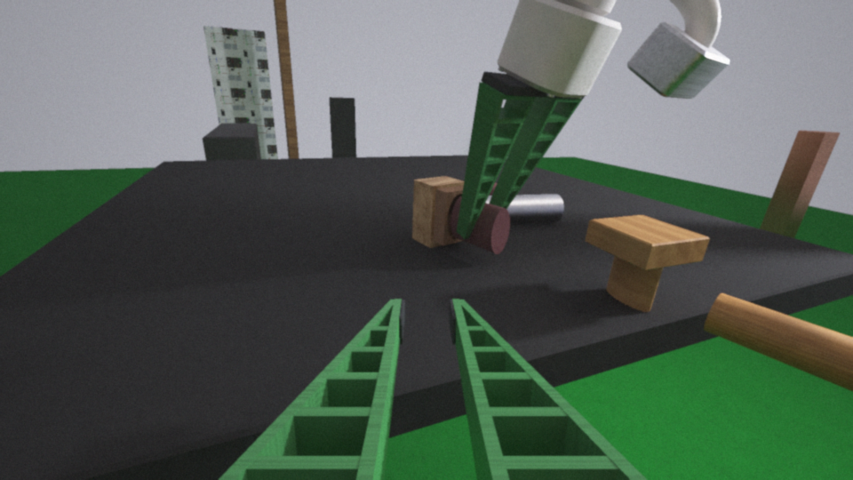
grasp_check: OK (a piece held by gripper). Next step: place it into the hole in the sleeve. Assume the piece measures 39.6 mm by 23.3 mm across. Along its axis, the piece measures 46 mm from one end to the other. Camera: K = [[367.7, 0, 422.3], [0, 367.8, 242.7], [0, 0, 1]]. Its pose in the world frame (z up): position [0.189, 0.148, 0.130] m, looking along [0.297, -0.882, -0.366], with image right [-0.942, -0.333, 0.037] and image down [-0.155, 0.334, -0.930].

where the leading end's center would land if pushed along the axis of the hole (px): (459, 217)
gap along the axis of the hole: 1.0 mm
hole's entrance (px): (458, 217)

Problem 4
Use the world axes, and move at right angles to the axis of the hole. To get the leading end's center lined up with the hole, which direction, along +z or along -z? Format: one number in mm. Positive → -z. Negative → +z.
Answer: -0.3

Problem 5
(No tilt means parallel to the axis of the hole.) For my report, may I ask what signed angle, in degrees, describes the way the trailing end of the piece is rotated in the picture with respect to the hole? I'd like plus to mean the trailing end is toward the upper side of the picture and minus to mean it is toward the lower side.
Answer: +1.8°
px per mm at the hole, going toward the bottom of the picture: 1.1
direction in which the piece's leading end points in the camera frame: [-0.65, -0.30, 0.70]

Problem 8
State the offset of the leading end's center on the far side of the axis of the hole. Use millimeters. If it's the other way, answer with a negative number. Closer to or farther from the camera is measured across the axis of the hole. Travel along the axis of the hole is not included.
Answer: 0.9

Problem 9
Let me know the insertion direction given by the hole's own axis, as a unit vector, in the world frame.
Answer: [0.83, -0.56, 0.00]
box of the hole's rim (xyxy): [447, 193, 469, 239]
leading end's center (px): (460, 217)

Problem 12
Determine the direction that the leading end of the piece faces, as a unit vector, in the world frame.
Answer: [0.86, -0.50, 0.00]

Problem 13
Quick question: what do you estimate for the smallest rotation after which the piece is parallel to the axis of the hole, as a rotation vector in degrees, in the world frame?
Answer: [0, 0, -4]

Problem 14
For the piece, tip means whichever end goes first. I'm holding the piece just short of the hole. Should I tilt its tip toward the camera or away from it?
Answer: Away from the camera.

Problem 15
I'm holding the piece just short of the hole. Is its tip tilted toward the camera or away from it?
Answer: Toward the camera.
